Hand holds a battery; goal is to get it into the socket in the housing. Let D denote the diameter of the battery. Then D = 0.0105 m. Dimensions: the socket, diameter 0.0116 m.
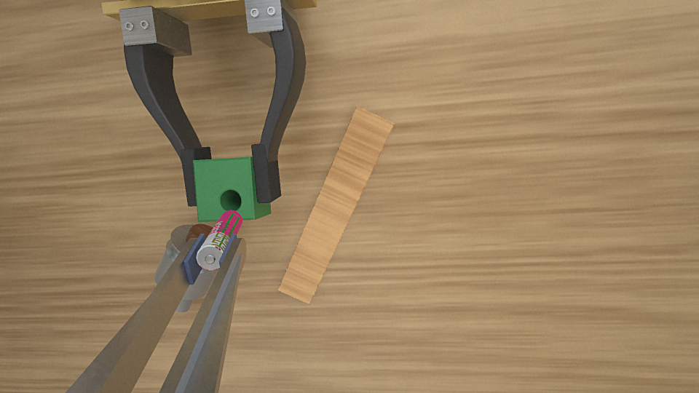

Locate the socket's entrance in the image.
(230, 201)
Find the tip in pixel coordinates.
(231, 220)
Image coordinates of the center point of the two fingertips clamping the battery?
(220, 244)
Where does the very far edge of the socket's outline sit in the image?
(219, 203)
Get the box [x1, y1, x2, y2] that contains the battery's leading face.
[220, 210, 242, 229]
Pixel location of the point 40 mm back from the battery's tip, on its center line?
(212, 254)
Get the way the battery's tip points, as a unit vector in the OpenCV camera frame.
[-0.11, -0.27, 0.96]
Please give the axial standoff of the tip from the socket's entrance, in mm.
12.3 mm
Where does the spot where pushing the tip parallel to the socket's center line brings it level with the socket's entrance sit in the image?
(241, 216)
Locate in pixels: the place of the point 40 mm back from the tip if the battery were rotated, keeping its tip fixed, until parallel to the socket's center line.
(188, 233)
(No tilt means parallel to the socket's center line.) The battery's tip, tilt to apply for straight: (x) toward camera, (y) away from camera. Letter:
x
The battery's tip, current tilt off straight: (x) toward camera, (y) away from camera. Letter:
y
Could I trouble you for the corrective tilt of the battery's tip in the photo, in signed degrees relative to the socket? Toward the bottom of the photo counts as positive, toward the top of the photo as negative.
+14°
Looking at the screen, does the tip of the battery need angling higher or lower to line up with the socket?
Lower
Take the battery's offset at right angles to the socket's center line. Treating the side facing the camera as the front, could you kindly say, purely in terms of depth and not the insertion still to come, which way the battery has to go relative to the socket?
Toward the back
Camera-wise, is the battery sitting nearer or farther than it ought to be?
nearer
